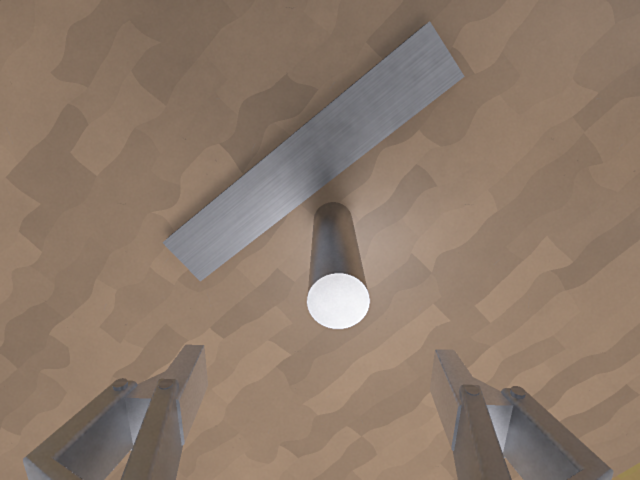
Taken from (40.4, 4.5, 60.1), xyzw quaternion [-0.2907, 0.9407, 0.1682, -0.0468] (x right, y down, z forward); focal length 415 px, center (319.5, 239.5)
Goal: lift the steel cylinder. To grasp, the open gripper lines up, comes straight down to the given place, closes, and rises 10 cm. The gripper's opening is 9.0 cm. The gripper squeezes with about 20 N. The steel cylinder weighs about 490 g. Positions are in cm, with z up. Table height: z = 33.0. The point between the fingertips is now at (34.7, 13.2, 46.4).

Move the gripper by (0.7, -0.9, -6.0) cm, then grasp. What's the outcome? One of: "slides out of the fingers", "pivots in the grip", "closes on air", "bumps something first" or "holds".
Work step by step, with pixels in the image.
Open fingertips: (233, 274) and (405, 278)
Their height above the table: 7.3 cm
Way in: clear.
The fingers overlap it by 4.1 cm from their tips.
Width at the pads: 3.0 cm
Once gripped, the pads press on it head-on.
Weight: about 490 g
Center of mass: (335, 251), 0.7 cm horizontally from the middle of where it's gripped
The pads can hold that.
Answer: holds
